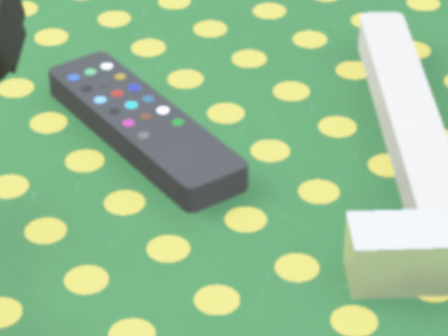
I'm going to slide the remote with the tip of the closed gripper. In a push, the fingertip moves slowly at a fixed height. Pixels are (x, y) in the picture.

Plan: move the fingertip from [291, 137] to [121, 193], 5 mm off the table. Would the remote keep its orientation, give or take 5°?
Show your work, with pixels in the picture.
In the picture, it goes mostly left.
The center of mass is at [142, 126]. Projected to the push's height, it's at [142, 131].
The push's line passes below the center of mass.
Pushing left, below the center of mass, turns it clockwise.
Answer: No
